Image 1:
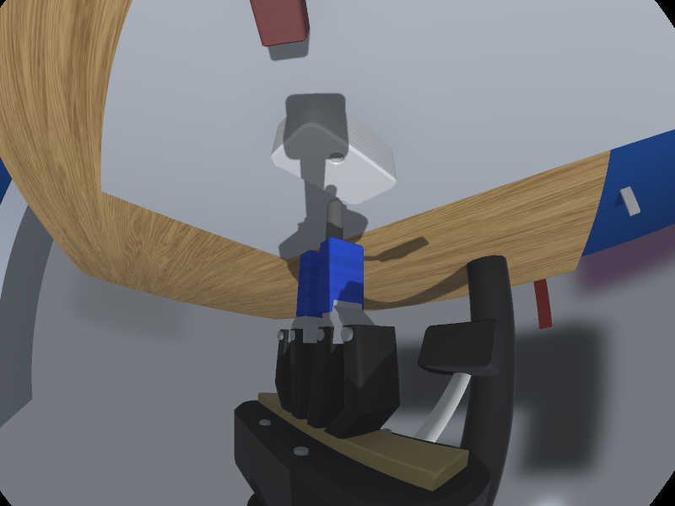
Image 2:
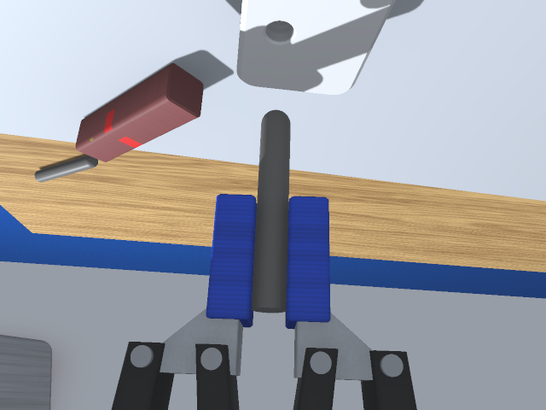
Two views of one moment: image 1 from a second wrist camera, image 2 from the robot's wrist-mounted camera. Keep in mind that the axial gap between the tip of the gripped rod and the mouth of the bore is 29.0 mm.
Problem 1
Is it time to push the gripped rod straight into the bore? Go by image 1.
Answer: Yes. It's lined up and straight, so slide it straight in.
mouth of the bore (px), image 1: (336, 158)
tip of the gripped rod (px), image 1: (335, 200)
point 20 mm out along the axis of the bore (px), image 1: (335, 186)
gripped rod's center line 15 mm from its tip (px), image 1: (334, 226)
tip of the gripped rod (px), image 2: (276, 112)
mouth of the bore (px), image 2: (279, 33)
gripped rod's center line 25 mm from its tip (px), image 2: (273, 192)
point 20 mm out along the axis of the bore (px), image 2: (277, 86)
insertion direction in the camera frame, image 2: [0.04, -0.93, 0.37]
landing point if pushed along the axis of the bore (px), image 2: (279, 33)
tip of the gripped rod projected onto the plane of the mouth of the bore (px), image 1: (336, 158)
